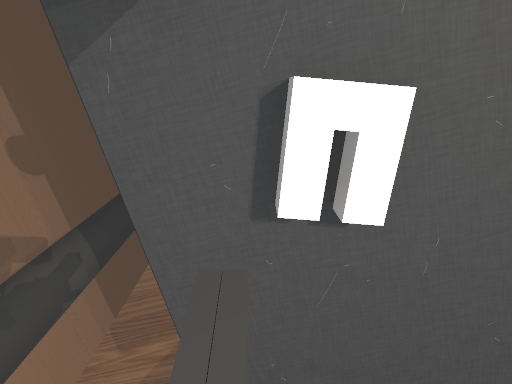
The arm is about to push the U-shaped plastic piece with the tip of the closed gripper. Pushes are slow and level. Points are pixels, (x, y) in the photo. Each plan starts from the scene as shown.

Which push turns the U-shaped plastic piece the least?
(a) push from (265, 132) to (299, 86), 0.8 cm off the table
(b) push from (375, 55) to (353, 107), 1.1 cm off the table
(b)

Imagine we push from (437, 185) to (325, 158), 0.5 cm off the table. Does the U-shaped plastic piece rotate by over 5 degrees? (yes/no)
yes

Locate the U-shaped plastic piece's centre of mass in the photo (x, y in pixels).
(337, 149)
